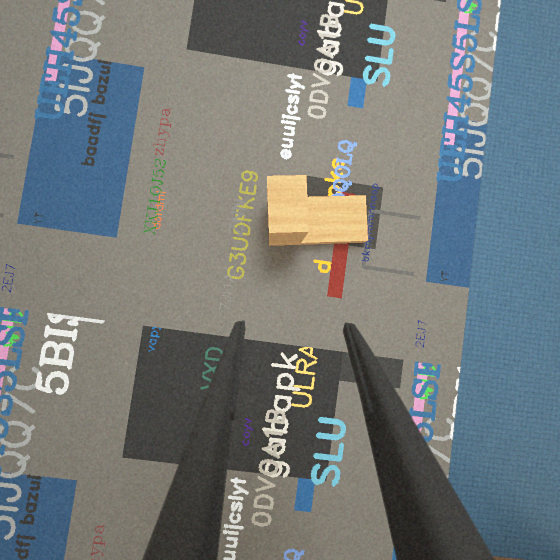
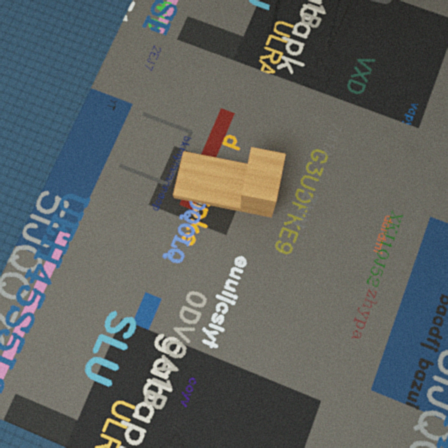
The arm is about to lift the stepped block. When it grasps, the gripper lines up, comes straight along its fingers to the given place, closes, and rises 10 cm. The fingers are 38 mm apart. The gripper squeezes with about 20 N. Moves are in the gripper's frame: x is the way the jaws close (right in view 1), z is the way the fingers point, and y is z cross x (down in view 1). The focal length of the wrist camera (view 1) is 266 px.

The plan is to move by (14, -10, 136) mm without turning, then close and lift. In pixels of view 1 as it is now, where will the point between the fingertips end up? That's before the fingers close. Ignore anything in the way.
(303, 184)

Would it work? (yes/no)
no

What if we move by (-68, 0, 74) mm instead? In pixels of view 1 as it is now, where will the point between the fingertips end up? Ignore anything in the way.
(172, 230)

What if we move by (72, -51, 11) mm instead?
(536, 189)

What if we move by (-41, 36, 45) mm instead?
(216, 308)

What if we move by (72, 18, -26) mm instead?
(496, 416)
